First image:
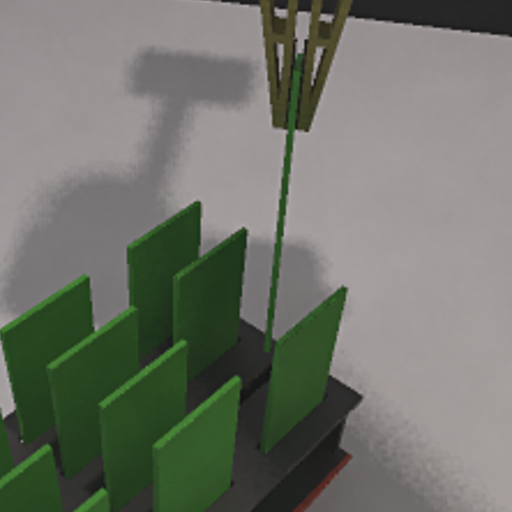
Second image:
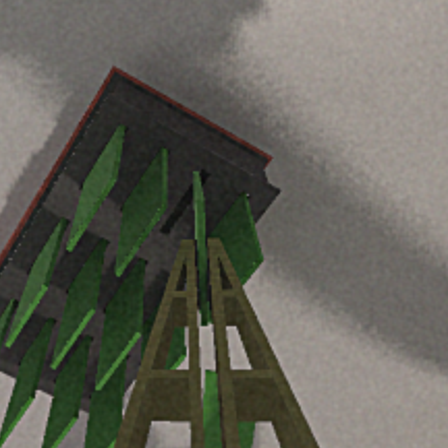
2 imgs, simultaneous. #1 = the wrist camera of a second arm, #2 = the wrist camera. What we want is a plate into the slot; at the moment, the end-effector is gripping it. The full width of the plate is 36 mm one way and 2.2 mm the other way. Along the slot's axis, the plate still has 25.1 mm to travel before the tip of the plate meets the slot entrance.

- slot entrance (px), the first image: [248, 390]
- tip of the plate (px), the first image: [269, 330]
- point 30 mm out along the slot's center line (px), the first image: [254, 334]
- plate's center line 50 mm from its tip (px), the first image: [284, 192]
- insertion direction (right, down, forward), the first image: [-0.06, 0.62, 0.79]
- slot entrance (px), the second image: [184, 203]
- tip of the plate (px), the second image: [197, 213]
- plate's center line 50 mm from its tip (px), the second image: [199, 236]
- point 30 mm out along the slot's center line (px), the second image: [186, 236]
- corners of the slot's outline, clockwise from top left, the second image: [202, 169], [210, 174], [166, 235], [159, 231]
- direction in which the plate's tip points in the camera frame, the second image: [0.10, -0.07, 0.99]
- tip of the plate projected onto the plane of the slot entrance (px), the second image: [194, 188]
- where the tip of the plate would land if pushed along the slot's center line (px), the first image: [263, 376]
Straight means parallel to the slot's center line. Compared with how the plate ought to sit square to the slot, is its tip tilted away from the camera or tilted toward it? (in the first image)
Toward it
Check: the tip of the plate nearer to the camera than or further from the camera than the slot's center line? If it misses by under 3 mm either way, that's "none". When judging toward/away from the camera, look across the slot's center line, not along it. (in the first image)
further
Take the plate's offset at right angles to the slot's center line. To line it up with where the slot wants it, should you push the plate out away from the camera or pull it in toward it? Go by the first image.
Pull in
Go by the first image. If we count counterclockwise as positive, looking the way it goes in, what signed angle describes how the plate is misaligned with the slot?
34°
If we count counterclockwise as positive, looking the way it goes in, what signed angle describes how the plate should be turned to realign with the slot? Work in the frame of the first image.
-34°
